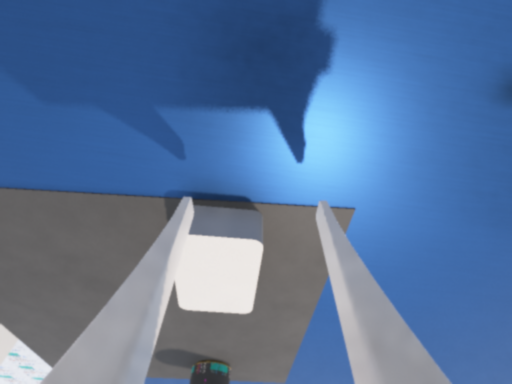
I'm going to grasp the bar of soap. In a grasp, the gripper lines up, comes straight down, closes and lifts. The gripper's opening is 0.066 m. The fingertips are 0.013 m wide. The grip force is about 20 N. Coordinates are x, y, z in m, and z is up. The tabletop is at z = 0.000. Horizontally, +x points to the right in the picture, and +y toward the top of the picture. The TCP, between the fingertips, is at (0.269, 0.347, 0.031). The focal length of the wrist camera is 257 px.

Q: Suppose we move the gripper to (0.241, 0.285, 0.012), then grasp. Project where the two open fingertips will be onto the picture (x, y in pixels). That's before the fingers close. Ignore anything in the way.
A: (173, 251) and (262, 254)

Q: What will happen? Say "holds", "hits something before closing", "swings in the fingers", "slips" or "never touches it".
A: holds

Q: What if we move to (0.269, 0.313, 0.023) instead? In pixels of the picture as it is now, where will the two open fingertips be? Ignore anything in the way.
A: (203, 236) and (307, 239)

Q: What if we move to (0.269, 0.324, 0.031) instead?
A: (198, 234) and (311, 237)

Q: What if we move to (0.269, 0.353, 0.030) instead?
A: (191, 195) and (318, 198)
